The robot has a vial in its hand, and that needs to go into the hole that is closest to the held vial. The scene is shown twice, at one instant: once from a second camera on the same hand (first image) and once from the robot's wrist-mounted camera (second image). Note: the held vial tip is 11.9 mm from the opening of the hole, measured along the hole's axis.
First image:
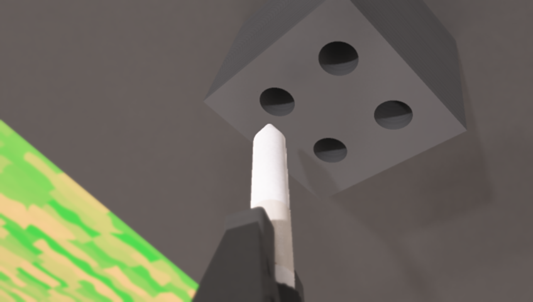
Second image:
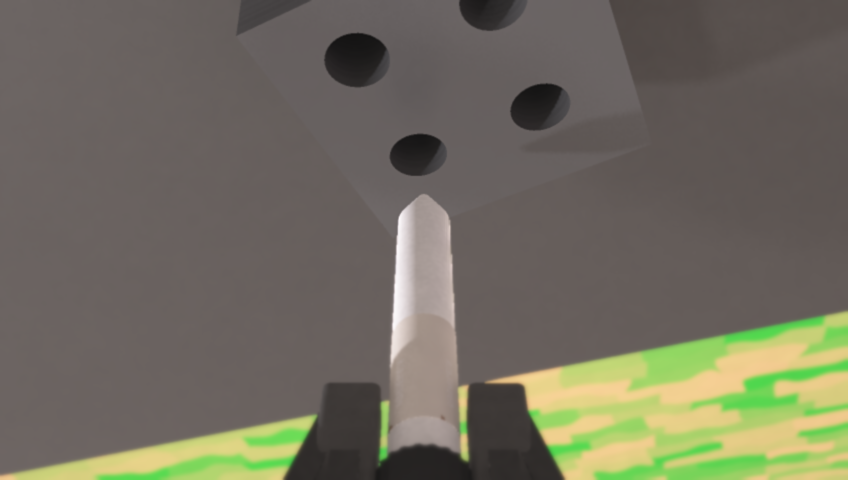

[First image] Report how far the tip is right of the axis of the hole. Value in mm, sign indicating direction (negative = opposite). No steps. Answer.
0.2
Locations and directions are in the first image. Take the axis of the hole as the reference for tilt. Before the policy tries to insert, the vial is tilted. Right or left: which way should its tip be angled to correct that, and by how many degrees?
Right, 10 degrees
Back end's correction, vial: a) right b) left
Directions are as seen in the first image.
b
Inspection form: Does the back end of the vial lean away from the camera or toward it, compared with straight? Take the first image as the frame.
The back end leans 13° toward the camera.
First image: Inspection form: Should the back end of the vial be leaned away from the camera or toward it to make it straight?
The back end should be leaned 13° away from the camera.
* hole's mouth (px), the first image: (277, 102)
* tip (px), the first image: (269, 127)
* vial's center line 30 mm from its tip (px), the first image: (270, 192)
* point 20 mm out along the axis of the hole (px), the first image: (262, 145)
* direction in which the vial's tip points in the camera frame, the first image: [0.00, -0.56, 0.83]
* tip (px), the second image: (423, 199)
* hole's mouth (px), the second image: (418, 155)
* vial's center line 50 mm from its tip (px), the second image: (423, 401)
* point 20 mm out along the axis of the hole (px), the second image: (427, 233)
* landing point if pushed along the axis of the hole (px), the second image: (419, 154)
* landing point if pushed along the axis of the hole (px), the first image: (277, 102)
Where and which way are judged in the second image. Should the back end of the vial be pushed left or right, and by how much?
Right, 3°
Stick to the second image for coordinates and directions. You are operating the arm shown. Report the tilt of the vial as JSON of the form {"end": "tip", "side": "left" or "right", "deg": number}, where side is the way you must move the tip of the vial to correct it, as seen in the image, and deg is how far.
{"end": "tip", "side": "left", "deg": 3}
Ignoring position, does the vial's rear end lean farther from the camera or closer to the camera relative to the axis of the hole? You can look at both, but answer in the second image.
closer
